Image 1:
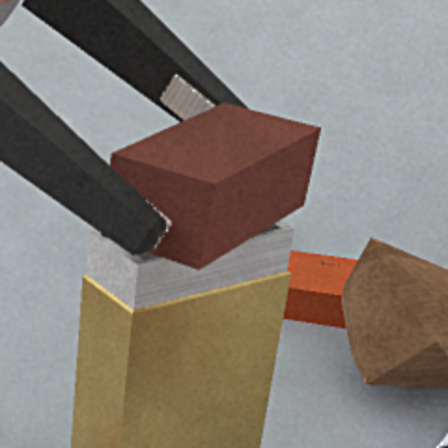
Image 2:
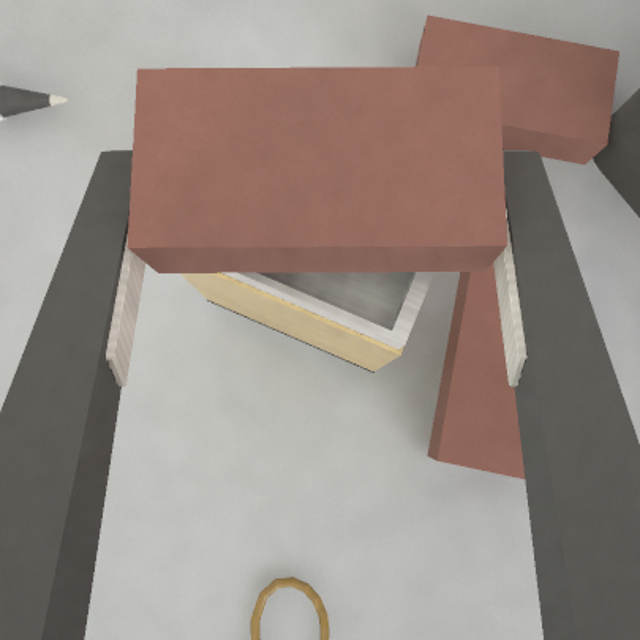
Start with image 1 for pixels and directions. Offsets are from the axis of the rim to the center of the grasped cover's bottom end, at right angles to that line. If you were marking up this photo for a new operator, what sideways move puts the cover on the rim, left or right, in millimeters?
Left, 3 mm

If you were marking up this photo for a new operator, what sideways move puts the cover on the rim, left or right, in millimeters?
Left, 3 mm

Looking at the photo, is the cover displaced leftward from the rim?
No

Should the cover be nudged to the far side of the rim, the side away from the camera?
Yes

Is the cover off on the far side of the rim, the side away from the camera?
No

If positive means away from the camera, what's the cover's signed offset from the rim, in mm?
-6 mm

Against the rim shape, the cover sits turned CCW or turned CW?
CCW

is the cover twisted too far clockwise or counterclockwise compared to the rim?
counterclockwise

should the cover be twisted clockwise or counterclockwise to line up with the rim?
clockwise

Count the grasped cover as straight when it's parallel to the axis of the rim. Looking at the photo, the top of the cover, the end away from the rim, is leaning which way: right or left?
right

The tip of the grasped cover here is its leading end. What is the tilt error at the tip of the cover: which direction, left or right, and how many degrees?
Left, 2.3°

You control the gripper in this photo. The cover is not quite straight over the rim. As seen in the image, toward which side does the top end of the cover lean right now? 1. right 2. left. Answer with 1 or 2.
1
